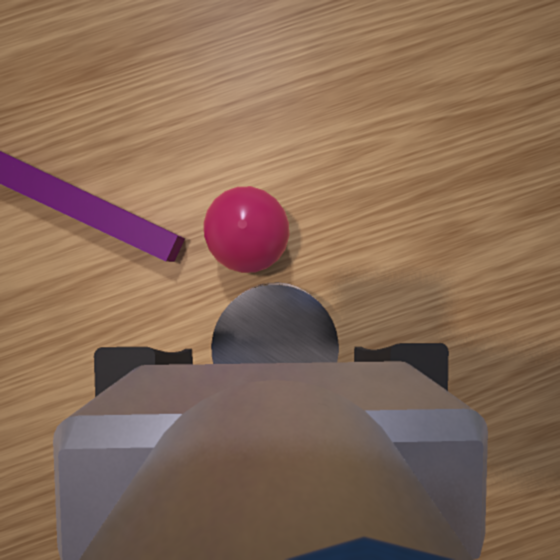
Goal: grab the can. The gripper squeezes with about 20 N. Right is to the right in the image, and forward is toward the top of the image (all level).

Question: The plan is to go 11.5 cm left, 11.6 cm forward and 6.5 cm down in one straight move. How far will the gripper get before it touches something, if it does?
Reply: About 6.1 cm
